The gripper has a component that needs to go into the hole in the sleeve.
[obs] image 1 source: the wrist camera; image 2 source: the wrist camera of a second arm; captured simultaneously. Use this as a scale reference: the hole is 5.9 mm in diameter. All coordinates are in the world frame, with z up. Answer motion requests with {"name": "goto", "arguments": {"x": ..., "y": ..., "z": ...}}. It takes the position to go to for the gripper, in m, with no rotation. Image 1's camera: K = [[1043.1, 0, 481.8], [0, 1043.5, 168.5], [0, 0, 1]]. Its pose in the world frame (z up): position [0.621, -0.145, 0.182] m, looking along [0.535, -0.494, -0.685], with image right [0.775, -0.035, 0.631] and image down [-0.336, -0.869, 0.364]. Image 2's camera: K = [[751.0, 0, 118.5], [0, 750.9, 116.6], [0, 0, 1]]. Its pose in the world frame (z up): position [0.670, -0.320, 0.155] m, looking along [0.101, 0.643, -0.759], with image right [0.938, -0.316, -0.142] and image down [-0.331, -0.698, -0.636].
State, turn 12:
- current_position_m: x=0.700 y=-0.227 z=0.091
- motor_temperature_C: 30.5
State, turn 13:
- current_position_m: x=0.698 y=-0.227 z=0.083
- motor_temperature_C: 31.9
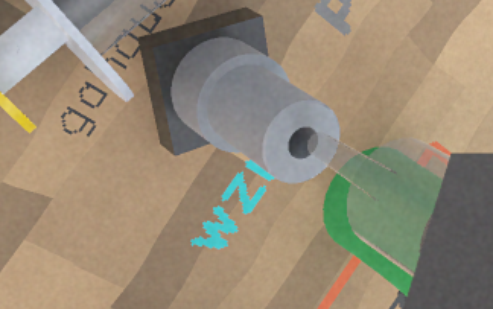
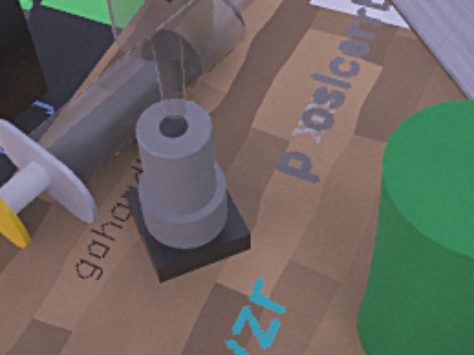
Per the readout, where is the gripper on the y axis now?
-0.227 m
